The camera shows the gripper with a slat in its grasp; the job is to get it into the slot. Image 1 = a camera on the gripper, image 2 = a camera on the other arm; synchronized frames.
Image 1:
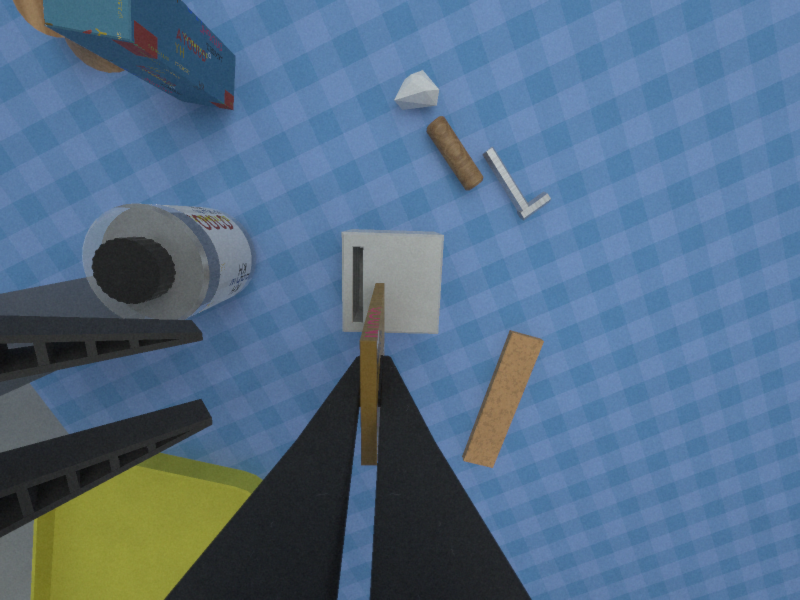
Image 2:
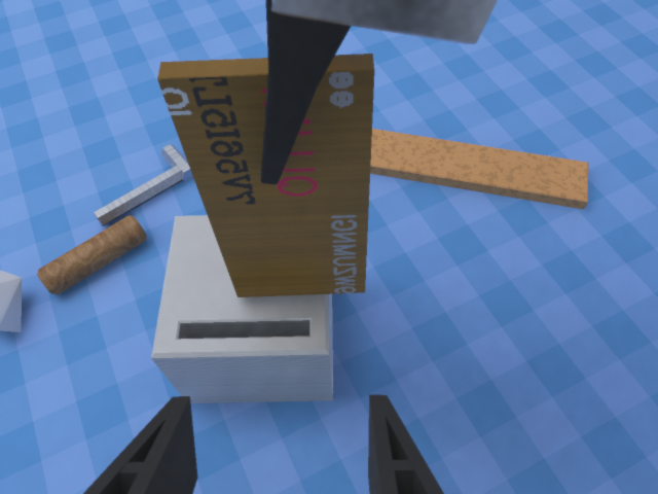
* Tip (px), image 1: (380, 319)
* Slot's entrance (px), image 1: (357, 285)
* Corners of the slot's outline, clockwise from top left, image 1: (352, 247), (363, 247), (362, 322), (352, 322)
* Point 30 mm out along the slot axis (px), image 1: (351, 297)
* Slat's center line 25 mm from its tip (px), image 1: (378, 333)
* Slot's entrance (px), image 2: (244, 328)
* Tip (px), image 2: (301, 288)
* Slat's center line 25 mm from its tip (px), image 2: (295, 250)
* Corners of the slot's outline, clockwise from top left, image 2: (179, 322), (309, 319), (309, 335), (177, 338)
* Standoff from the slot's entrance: 2.7 mm
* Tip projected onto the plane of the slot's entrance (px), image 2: (301, 292)
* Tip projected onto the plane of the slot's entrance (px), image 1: (380, 318)

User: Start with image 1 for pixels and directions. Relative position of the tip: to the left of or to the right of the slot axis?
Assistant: Right

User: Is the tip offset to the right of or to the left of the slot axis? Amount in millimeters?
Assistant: 12.6 mm right

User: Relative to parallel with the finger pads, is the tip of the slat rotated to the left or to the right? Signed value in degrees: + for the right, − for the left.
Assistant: 0

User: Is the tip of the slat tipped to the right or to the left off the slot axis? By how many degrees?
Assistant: 0°

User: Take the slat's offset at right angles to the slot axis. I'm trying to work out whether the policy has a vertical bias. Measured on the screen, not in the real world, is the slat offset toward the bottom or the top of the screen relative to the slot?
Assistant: Bottom

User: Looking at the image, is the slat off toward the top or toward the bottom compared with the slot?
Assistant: It's off toward the bottom of the image.

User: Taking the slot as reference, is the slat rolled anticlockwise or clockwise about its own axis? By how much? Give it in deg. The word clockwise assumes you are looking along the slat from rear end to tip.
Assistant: 1° anticlockwise

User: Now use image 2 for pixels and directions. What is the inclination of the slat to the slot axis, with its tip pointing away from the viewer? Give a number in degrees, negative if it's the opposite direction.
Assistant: 0

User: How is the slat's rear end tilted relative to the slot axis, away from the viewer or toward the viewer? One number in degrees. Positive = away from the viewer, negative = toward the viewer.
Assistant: 0
